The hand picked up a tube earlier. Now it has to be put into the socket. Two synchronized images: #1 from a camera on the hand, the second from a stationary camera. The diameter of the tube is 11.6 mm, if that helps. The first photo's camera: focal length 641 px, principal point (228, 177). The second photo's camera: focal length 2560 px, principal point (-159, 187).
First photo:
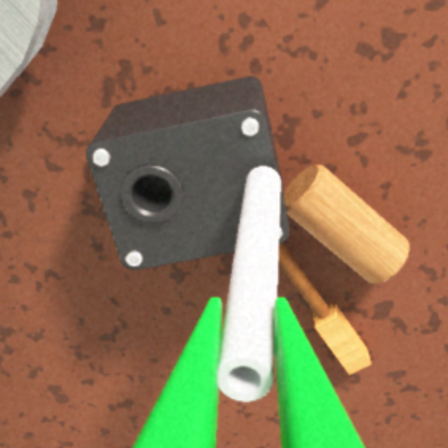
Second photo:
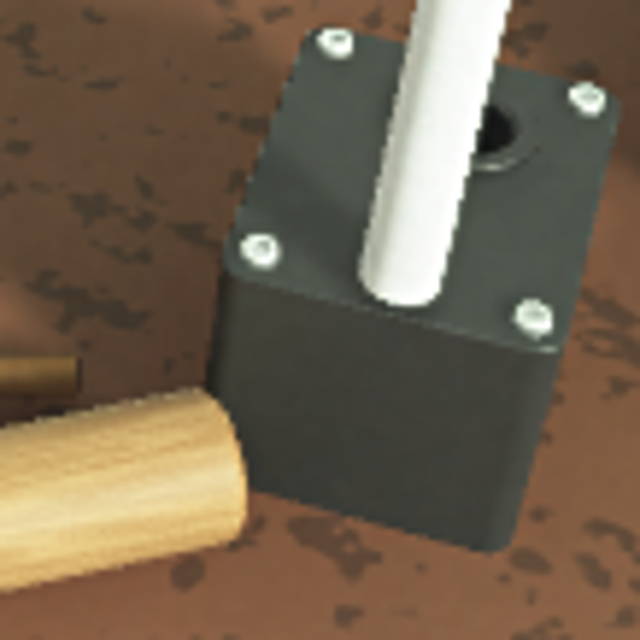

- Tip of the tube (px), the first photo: (263, 182)
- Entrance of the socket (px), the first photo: (151, 195)
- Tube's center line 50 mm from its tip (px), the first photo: (256, 255)
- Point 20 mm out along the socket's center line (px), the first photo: (142, 221)
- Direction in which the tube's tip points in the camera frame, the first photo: [0.09, -0.39, 0.92]
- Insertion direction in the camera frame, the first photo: [0.03, -0.39, 0.92]
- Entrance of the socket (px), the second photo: (468, 121)
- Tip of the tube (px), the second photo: (399, 277)
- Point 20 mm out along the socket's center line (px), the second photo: (489, 22)
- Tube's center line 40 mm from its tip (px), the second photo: (448, 61)
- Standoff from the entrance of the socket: 0.5 mm
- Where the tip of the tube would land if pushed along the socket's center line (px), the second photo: (398, 279)
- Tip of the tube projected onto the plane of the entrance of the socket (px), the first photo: (263, 182)
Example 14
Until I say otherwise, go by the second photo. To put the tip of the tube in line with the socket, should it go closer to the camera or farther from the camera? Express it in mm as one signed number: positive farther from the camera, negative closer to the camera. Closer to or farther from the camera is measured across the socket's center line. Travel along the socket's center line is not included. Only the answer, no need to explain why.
38.7
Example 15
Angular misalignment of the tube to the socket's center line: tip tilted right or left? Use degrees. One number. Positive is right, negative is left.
-0.9
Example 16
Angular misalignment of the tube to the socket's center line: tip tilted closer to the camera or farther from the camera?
Closer
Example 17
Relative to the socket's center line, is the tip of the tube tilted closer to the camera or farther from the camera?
Closer
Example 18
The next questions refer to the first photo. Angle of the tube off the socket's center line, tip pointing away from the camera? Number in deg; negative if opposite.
-0.5
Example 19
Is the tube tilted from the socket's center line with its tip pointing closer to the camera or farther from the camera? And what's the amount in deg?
Closer, 0.5°
